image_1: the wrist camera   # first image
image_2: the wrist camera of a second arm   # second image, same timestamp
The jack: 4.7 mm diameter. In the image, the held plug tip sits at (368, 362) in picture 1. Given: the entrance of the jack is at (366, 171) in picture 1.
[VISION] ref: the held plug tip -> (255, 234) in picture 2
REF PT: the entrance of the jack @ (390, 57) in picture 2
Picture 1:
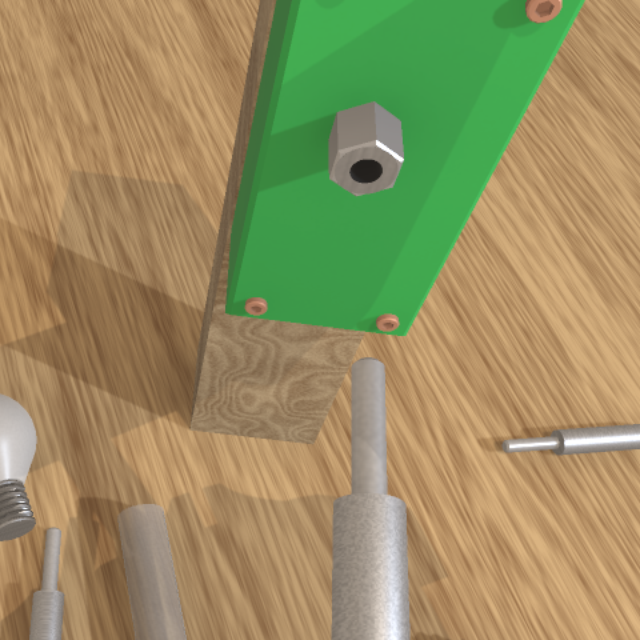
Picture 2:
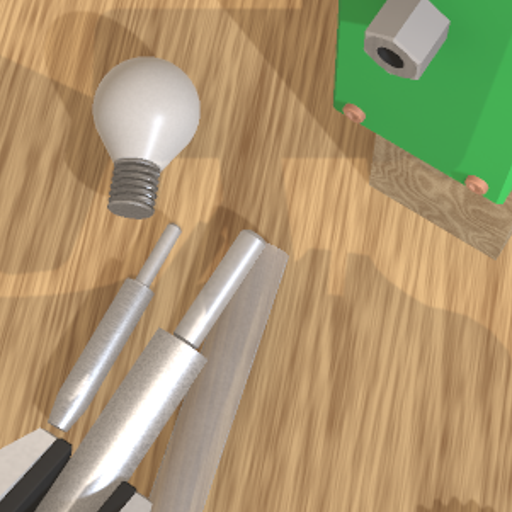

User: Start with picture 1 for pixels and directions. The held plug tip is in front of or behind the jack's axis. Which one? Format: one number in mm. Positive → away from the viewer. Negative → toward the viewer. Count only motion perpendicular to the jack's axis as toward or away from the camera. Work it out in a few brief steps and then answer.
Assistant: Picture 1: leading end at (368, 362), jack at (366, 171)
Picture 2: leading end at (255, 234), jack at (390, 57)
Let g be the gap along the axis, d the offset away from picture 1's camera, and s the offset to the right in picture 1
s ≈ -0.9 mm
In picture 1 it looks 22.8 mm out along the axis: 0.69 g + 0.73 d = 22.8
In picture 2 it looks 30.7 mm out along the axis: 0.91 g + 0.37 d - 0.21 s = 30.7
Solving: g = 33.8 mm, d = -0.7 mm
=> -0.7
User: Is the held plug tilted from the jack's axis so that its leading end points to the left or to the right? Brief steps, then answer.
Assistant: Leading end at (368, 362)
30 mm back along its center line: (370, 615)
If it were straight, that would be at (378, 607)
The difference has a component of 8.9 px to the left
At about 9.85 px/mm, that's 8.9 / 9.85 = 0.9 mm
Its back end leans asin(0.9 / 30) = 2° that way, so its leading end points to the right
=> Right
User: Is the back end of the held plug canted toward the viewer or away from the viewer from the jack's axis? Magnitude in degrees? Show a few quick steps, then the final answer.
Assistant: If it were straight, the held plug would be seen about 56° from end-on
It's seen about 62° from end-on
Its back end leans 62 - 56 = 6° away from the viewer, so its leading end points toward the viewer
=> 6 degrees away
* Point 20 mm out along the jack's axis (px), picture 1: (371, 277)
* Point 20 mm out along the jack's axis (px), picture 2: (317, 162)
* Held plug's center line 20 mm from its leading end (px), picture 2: (174, 356)
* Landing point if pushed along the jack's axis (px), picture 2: (384, 51)
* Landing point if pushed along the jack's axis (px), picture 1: (359, 167)
